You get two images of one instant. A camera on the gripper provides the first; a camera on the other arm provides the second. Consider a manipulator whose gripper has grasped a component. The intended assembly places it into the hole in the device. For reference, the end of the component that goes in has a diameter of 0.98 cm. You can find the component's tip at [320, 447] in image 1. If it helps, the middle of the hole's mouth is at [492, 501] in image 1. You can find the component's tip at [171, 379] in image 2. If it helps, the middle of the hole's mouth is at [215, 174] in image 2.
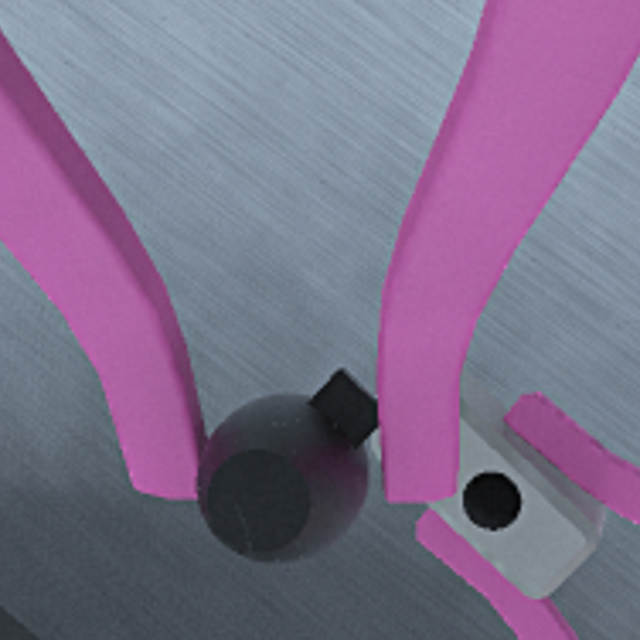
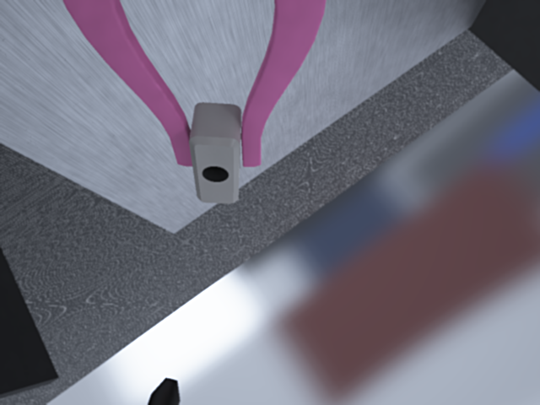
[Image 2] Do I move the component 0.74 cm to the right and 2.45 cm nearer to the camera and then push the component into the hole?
Not yet. Tilt the component's back end 12° to the right, pivoting on its tip. Then make that move, and guide it straight in.
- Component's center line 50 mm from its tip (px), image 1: [260, 499]
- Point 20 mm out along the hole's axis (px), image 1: [472, 532]
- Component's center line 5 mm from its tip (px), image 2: [166, 395]
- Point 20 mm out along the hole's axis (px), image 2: [211, 219]
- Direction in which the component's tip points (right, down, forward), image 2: [0.19, -0.79, 0.58]
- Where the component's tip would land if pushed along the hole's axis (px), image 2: [193, 205]
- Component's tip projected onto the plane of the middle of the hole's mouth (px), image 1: [430, 359]

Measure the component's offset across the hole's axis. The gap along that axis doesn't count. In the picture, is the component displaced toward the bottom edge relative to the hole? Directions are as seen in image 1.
No

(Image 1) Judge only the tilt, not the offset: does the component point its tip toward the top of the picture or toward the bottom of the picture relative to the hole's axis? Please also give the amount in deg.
Down, 7°

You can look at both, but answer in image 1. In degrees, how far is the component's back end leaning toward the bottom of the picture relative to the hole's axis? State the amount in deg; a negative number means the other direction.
-7

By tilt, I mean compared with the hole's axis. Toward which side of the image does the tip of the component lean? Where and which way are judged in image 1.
Left
